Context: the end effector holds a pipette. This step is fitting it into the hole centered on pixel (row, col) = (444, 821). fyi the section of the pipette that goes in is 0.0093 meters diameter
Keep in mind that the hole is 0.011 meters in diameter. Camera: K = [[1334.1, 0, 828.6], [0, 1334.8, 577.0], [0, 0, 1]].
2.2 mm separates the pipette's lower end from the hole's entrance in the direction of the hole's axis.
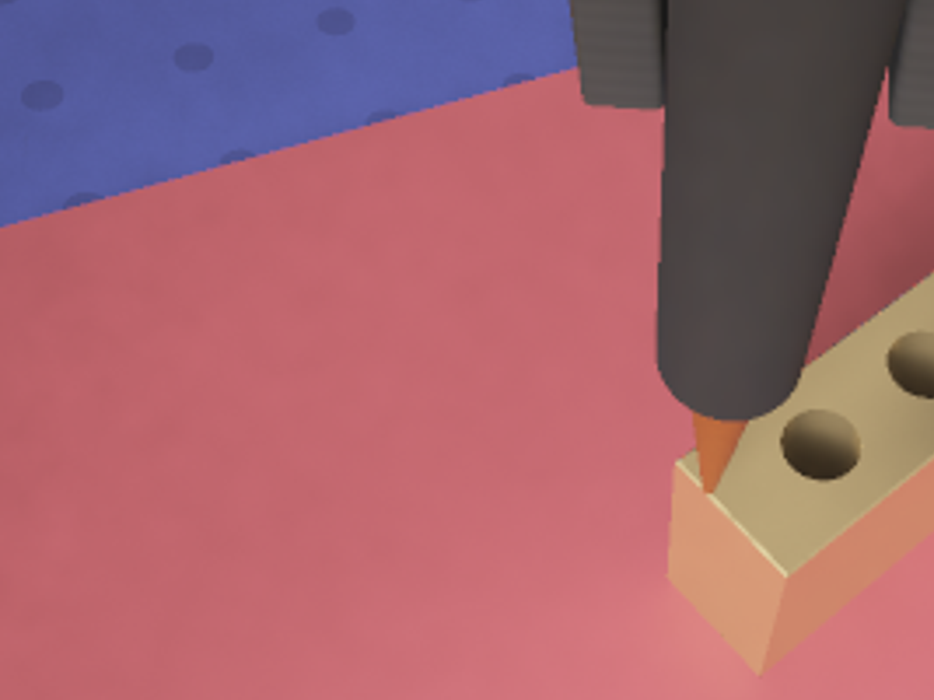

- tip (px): (709, 486)
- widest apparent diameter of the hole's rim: 81 px
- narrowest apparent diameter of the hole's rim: 70 px
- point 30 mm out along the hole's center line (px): (855, 317)
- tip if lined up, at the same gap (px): (823, 436)
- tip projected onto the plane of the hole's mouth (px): (708, 494)
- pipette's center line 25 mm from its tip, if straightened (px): (721, 385)

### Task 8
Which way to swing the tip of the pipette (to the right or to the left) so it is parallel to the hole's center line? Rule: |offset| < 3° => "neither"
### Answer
neither

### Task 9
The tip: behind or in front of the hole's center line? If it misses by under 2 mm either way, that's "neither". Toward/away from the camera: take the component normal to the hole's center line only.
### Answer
in front

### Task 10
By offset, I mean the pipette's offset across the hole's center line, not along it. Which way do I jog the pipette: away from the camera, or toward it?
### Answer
away

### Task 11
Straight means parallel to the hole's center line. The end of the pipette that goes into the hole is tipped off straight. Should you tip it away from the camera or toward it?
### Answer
toward
